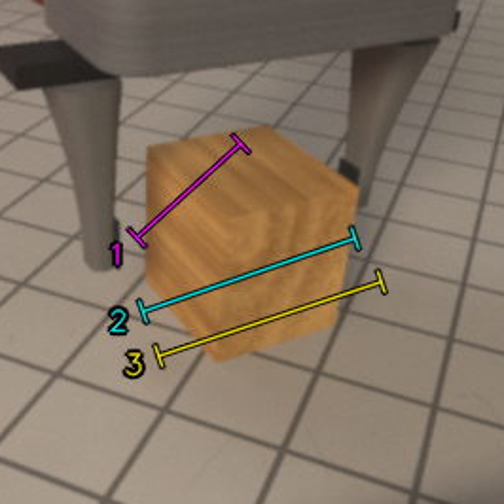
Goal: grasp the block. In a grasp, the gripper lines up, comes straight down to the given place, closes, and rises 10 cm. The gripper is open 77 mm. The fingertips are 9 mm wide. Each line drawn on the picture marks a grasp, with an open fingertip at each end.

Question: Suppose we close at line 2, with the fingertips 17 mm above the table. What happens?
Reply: It's held firmly, and lifts cleanly.
